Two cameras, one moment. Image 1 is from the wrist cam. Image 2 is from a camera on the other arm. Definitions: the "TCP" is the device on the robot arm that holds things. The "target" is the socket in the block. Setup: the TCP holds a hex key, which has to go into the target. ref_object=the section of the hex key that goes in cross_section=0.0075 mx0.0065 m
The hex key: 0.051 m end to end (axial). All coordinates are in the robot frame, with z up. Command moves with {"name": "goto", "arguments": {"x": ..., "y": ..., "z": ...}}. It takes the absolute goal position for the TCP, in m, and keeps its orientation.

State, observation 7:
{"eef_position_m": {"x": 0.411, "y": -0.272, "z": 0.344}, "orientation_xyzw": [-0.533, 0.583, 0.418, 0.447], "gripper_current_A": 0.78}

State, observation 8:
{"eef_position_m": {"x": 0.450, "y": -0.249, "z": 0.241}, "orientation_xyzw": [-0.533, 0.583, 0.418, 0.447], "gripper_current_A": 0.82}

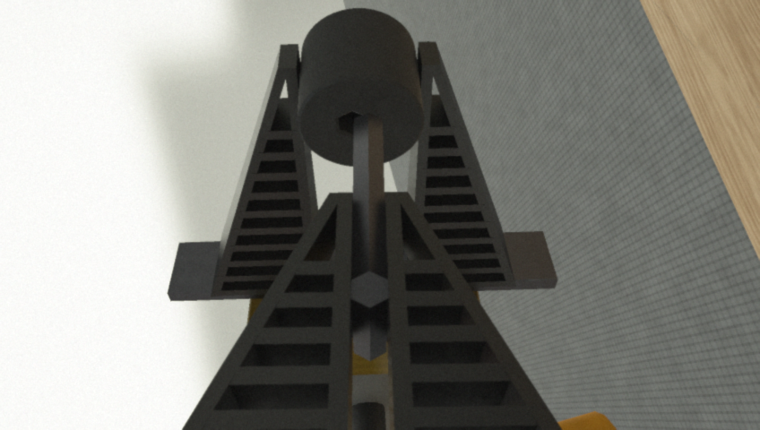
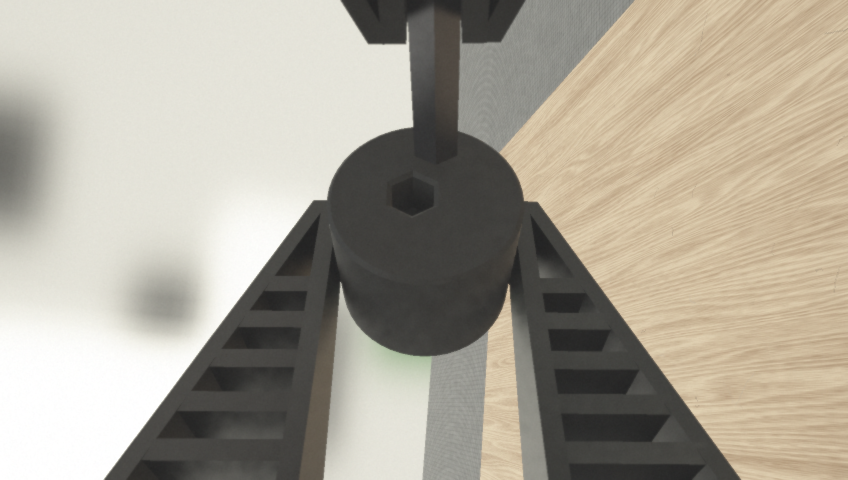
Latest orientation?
[-0.533, 0.583, 0.418, 0.447]
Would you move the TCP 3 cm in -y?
{"name": "goto", "arguments": {"x": 0.450, "y": -0.279, "z": 0.241}}
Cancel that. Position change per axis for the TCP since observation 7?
{"x": 0.039, "y": 0.023, "z": -0.103}
